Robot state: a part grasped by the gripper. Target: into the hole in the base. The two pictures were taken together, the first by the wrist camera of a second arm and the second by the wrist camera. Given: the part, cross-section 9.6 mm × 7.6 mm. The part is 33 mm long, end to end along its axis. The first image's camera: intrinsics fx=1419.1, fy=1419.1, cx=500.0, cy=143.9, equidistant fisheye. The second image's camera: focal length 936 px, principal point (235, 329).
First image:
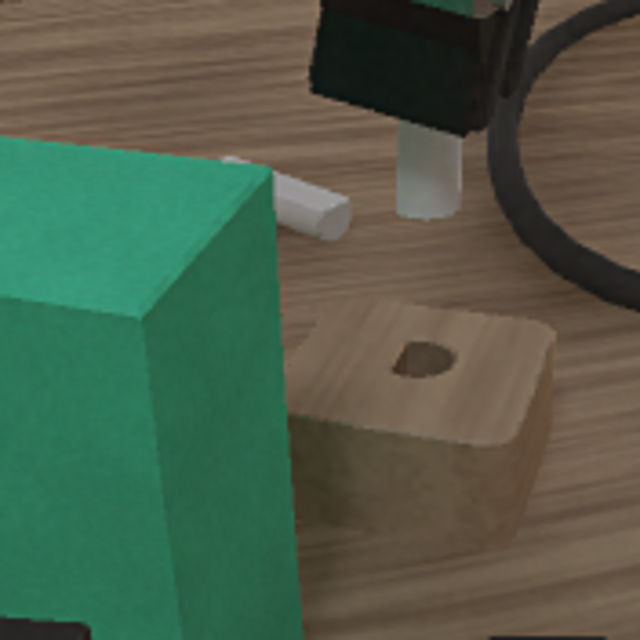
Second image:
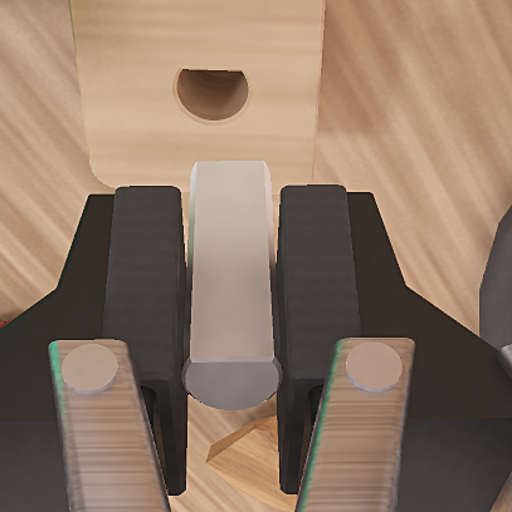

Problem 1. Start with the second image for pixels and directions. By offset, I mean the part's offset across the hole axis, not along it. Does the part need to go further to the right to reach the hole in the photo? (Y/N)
N
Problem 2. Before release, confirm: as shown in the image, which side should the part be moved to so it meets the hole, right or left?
Left
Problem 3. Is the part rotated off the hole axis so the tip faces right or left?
Left
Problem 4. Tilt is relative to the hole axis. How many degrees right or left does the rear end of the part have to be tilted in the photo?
4° left.
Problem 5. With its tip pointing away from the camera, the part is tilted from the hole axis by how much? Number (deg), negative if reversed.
1
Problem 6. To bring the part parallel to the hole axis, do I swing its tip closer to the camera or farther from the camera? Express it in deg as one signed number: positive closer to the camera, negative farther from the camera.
1
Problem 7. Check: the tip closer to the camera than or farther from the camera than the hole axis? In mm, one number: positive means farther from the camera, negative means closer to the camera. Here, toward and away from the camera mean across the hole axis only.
-0.8
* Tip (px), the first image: (424, 208)
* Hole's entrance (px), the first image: (418, 356)
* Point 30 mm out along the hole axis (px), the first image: (417, 157)
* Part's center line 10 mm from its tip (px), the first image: (425, 137)
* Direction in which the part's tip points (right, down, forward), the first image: [-0.03, 0.95, 0.31]
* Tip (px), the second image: (230, 178)
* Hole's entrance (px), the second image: (212, 91)
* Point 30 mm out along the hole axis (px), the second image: (188, 225)
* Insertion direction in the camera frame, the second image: [0.07, -0.69, 0.72]
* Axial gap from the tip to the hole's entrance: 20.8 mm
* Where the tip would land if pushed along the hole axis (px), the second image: (241, 90)
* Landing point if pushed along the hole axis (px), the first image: (425, 342)
